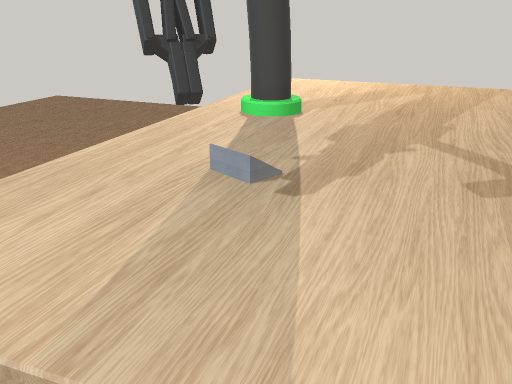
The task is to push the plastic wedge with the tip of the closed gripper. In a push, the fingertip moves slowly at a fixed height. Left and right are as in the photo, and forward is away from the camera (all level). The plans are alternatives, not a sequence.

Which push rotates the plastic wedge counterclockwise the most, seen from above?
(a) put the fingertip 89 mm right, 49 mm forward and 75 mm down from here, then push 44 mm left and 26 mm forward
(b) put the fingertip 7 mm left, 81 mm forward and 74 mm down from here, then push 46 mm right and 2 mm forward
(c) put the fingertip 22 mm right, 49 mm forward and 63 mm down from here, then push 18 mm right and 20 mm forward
(c)

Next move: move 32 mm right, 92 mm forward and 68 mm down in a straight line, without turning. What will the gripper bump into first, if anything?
The plastic wedge
